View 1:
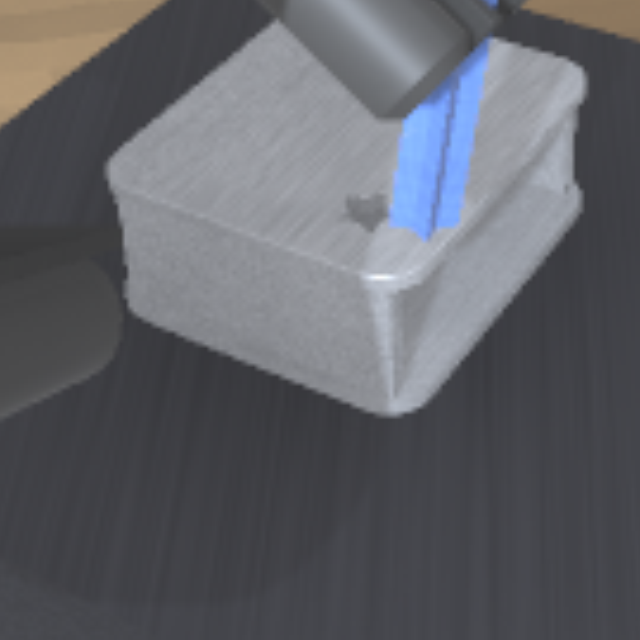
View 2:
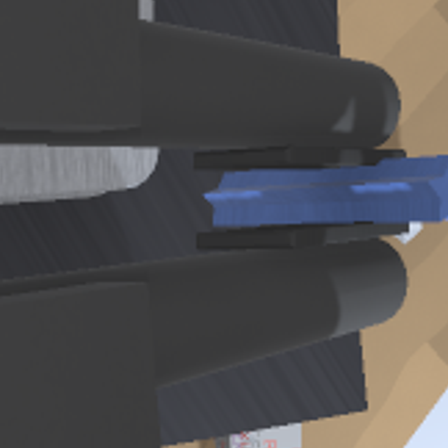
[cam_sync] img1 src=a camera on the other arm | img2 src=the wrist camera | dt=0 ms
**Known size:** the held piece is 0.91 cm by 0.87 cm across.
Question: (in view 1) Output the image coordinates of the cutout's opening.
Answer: [368, 210]
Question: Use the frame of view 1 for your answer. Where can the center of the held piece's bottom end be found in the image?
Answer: [422, 217]
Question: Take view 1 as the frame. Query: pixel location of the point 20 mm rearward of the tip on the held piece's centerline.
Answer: [440, 103]
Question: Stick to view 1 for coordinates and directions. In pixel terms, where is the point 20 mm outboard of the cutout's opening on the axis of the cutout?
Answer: [363, 99]
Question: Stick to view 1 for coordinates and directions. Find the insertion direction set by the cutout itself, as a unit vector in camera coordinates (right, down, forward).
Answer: [0.00, 0.82, 0.58]
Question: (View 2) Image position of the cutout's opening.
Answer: [85, 116]
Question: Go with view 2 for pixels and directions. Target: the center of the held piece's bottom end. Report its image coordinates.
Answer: [226, 201]
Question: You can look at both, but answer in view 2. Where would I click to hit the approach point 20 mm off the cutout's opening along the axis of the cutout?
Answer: [113, 101]
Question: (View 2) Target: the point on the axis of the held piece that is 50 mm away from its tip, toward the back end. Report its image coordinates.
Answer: [409, 193]
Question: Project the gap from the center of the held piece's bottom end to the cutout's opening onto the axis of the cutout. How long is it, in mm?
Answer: 17.7 mm
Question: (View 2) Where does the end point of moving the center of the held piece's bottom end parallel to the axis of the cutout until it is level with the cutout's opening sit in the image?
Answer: [193, 205]
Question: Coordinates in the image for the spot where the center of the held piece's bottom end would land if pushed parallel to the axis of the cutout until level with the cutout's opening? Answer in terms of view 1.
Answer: [424, 318]
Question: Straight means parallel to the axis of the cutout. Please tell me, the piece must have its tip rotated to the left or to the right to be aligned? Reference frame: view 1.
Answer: To the right.
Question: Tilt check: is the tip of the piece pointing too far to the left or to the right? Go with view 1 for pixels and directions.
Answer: left
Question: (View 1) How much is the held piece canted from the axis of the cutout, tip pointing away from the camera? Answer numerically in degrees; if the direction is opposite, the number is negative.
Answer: 7
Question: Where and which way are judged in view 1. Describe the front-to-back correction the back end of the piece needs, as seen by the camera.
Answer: Leaning away from the camera
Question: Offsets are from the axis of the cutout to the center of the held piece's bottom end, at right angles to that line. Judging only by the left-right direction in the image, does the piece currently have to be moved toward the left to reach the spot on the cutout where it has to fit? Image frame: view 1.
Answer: Yes
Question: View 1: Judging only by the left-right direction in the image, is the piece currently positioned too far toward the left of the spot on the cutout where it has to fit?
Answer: No
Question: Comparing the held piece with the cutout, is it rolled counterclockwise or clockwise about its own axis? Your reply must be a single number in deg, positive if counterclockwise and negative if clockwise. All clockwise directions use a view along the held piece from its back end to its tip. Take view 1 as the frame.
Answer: 0
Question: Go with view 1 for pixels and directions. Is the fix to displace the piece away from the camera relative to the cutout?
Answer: Yes
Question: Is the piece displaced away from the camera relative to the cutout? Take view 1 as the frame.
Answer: No
